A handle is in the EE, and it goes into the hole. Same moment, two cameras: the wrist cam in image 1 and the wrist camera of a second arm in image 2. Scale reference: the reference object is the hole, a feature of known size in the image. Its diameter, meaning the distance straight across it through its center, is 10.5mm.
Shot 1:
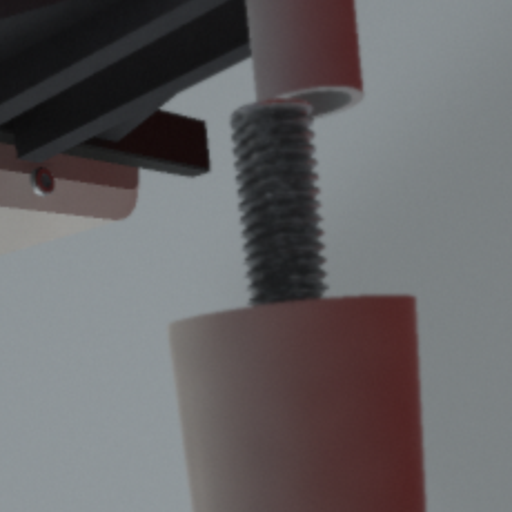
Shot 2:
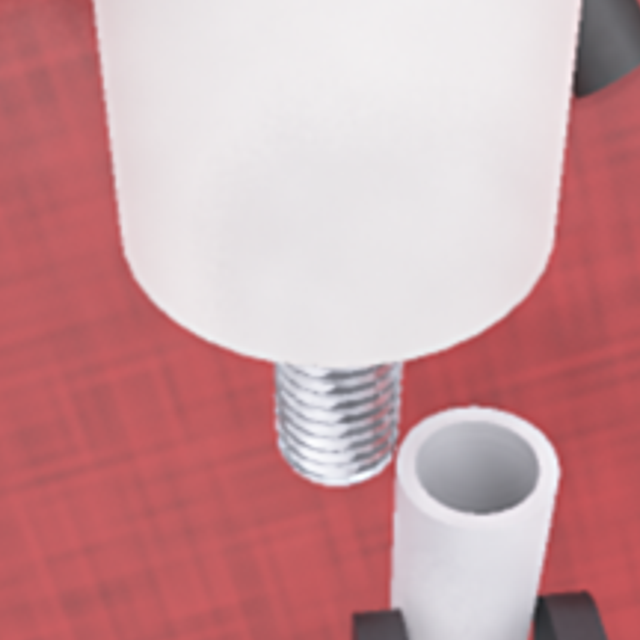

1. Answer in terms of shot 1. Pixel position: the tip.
(270, 110)
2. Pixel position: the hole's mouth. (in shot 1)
(310, 104)
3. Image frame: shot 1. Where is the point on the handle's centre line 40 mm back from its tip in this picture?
(302, 451)
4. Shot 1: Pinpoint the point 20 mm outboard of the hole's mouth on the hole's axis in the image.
(326, 264)
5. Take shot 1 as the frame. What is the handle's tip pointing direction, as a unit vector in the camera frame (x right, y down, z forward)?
[-0.10, -0.99, -0.08]
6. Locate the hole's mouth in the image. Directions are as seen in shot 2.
(477, 466)
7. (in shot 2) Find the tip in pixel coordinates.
(337, 441)
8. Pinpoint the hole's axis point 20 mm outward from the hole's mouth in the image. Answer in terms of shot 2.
(498, 283)
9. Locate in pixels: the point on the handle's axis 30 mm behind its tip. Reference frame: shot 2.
(337, 133)
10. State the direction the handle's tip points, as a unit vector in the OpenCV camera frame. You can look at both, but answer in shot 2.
[0.02, 0.61, 0.79]
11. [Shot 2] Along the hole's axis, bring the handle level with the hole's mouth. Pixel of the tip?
(337, 465)
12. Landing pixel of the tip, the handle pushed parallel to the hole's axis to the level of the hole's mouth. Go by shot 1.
(268, 84)
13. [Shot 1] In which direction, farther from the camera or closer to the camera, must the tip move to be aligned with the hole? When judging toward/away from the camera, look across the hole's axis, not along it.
Farther
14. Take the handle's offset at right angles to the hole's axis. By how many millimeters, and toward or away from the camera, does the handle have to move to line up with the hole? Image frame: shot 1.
11 mm away from the camera.
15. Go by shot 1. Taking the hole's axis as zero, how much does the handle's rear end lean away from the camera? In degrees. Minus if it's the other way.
0
